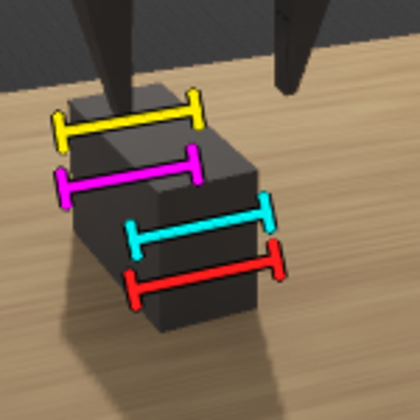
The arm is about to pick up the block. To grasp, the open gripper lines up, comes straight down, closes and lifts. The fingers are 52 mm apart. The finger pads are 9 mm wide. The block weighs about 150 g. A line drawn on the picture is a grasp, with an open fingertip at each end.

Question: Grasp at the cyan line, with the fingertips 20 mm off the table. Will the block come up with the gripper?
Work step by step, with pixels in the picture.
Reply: Open fingertips: [133, 240] and [266, 212]
Way in: a finger hits the block at [135, 157].
Answer: No
